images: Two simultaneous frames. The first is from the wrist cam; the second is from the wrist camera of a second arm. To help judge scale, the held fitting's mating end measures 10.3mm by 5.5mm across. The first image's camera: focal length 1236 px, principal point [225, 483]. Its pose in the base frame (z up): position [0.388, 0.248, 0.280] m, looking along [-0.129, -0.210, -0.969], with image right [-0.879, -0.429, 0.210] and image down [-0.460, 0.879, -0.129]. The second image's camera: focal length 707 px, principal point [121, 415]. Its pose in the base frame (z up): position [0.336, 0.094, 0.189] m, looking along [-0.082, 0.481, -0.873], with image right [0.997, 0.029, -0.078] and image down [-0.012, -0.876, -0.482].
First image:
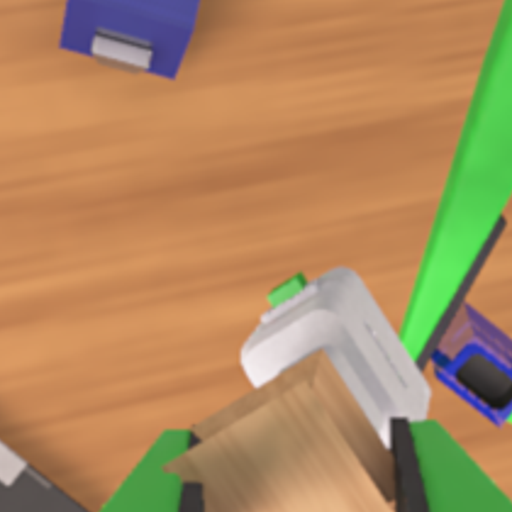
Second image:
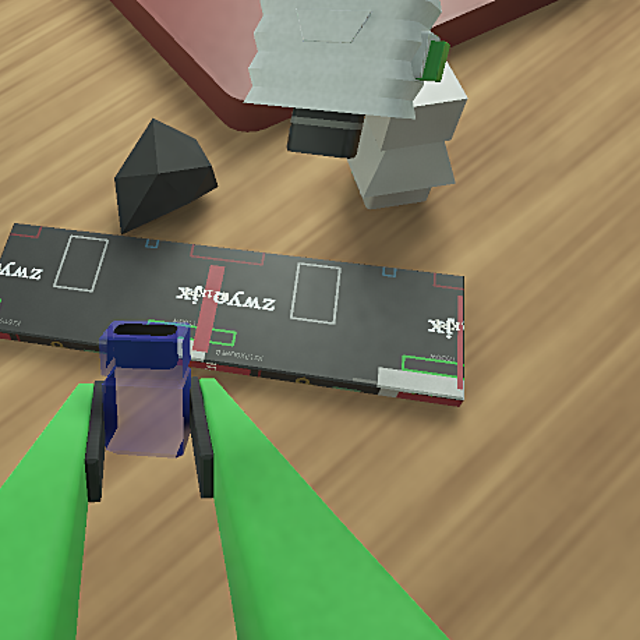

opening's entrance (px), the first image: [487, 382]
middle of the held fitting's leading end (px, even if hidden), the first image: [352, 346]
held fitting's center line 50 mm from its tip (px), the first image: [303, 463]
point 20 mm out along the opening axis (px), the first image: [501, 425]
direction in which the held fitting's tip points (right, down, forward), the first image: [0.20, -0.36, 0.91]
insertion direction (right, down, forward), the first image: [0.08, -0.41, 0.91]
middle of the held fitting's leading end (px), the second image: [320, 154]
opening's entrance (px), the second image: [145, 329]
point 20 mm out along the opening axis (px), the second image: [141, 214]
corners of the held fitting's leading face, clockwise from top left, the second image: [285, 151], [295, 150], [356, 157], [347, 158]
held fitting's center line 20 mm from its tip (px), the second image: [349, 7]
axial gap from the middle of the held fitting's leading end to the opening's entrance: 29 mm
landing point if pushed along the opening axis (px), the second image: [308, 329]
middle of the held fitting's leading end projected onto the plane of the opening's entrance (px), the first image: [350, 294]

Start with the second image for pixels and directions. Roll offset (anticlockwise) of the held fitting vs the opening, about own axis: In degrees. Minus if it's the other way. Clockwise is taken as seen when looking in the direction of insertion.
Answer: -18

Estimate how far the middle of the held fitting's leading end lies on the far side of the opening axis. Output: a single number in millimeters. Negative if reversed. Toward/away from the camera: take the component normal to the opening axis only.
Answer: 0

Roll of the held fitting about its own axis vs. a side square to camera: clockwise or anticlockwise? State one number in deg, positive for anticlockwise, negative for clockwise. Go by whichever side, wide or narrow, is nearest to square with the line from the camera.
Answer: -16

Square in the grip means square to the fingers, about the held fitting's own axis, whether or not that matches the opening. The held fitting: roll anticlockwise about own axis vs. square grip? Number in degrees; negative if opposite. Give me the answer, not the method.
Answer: 31

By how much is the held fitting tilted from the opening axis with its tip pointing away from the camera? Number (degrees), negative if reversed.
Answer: -1

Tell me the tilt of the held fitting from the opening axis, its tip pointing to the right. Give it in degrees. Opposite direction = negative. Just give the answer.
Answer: -8

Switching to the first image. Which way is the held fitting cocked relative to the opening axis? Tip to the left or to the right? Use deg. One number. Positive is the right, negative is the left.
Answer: 6

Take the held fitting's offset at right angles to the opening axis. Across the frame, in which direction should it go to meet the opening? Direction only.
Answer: right

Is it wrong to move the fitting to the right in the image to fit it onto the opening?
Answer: No
